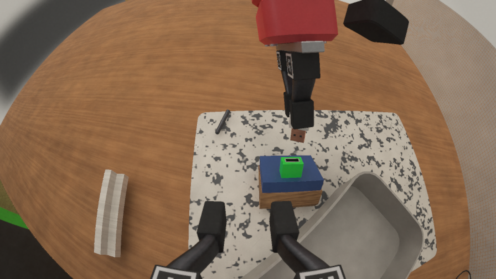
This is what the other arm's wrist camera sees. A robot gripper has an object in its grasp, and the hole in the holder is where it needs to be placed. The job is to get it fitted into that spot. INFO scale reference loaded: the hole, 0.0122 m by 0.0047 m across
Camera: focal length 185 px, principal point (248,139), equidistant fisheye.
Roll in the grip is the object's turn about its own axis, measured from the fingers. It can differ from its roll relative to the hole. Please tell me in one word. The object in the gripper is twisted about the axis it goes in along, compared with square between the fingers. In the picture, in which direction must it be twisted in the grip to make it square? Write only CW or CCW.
CCW

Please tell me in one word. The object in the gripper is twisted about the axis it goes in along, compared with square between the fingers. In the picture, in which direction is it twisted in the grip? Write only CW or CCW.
CW

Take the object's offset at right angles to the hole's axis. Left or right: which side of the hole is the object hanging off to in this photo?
right

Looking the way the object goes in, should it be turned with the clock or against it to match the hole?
Against it

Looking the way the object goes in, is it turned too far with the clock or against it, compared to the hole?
With it
